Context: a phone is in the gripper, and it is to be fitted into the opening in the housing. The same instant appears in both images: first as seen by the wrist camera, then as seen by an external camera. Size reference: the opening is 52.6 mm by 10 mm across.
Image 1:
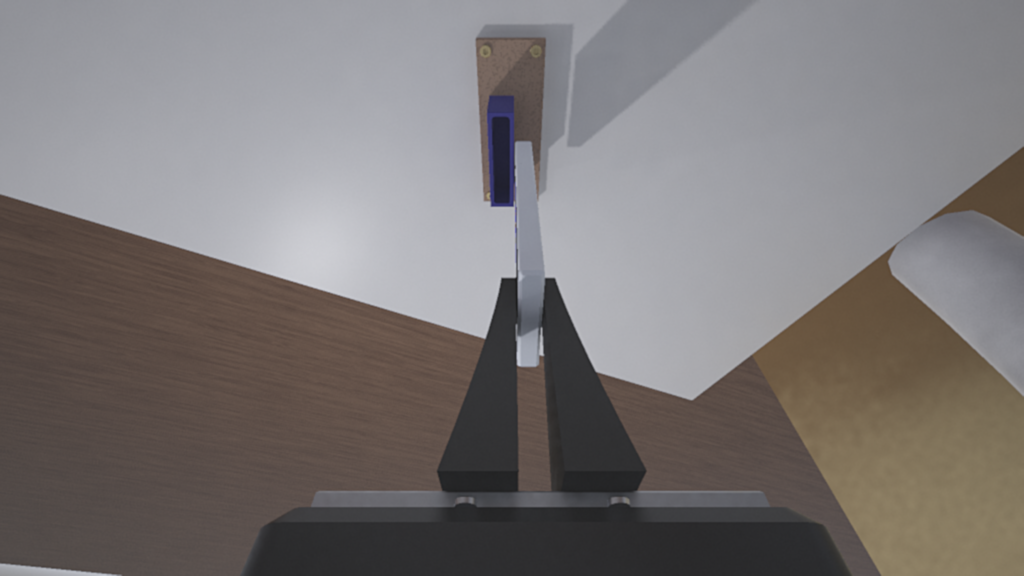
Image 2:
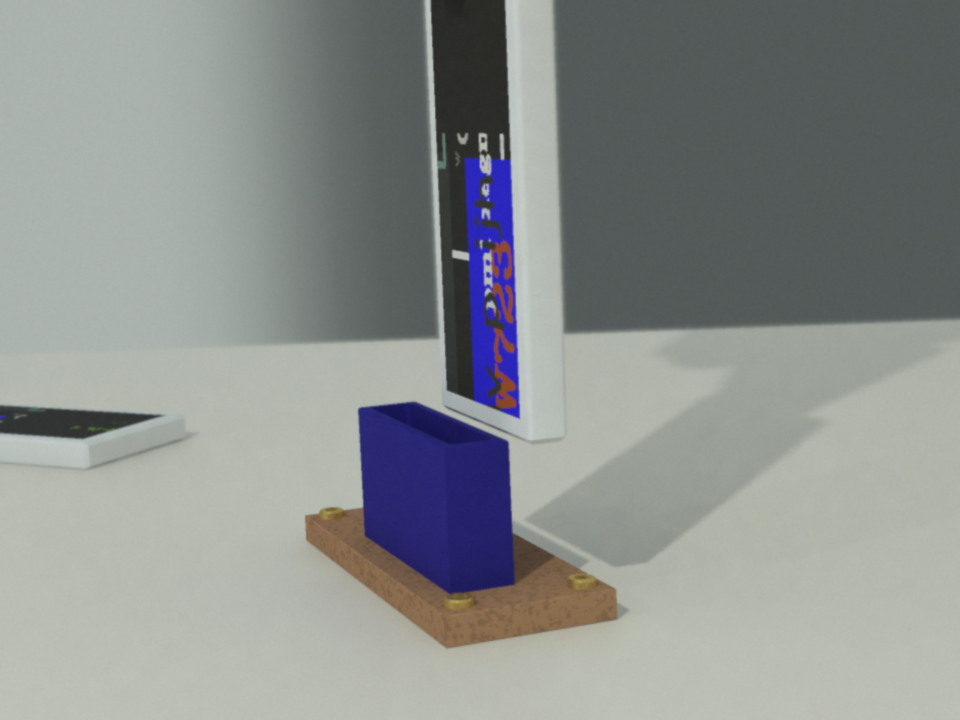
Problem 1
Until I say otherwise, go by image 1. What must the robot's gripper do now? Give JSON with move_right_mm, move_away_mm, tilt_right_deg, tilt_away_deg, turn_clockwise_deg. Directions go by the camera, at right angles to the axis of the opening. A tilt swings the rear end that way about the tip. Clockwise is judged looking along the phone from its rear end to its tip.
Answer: {"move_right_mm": -12.6, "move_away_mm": -12.3, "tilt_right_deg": 0, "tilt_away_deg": 0, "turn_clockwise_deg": 0}
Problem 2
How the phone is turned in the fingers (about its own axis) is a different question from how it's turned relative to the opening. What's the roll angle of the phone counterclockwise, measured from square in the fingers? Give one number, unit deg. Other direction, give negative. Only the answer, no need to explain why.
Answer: 0
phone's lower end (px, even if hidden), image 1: (522, 183)
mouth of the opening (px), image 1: (501, 163)
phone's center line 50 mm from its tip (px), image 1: (524, 227)
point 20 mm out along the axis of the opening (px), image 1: (500, 178)
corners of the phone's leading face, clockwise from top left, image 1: (517, 142), (529, 142), (527, 218), (516, 218)
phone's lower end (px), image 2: (501, 424)
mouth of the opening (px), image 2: (428, 422)
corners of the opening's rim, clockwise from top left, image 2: (370, 407), (409, 403), (494, 439), (450, 444)
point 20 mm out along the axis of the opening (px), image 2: (424, 335)
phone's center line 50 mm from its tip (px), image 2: (492, 198)
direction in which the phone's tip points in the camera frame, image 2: [0.04, 0.99, 0.15]
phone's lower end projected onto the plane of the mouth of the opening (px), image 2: (501, 425)
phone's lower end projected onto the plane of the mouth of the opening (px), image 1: (522, 182)
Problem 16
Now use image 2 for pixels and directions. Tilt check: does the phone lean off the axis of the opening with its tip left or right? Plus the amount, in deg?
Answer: 0 degrees
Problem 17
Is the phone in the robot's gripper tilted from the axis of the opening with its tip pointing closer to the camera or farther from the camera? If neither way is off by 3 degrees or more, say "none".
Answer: none
